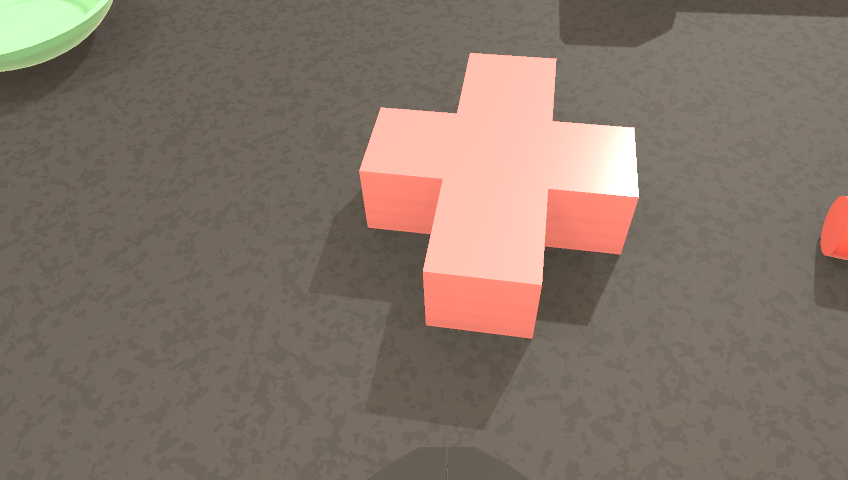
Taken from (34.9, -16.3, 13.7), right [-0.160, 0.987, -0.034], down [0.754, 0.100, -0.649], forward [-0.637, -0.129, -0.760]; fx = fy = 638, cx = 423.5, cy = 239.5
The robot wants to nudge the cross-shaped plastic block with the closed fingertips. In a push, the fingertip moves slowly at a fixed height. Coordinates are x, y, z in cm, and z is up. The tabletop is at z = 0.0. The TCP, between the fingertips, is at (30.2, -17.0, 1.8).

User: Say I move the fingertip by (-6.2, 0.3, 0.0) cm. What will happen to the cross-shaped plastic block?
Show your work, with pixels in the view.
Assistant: The push goes from (447, 456) to (491, 218).
In the view, it goes mostly up.
The center of mass is at (497, 178). Projected to the push's height, it's at (498, 161).
The push's line passes through the center of mass.
Pushing up, through the center of mass, slides it with almost no turn.
Answer: It slides along with almost no turn.

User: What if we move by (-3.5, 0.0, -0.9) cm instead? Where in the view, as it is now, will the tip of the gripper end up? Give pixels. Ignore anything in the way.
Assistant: (467, 327)
